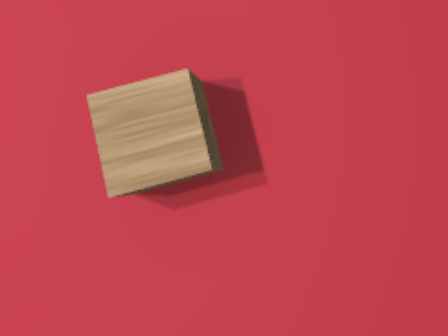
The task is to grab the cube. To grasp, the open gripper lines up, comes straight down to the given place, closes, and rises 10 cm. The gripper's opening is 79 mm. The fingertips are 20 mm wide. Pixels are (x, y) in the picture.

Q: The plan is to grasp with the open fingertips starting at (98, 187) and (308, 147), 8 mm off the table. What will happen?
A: It's held firmly, and lifts cleanly.
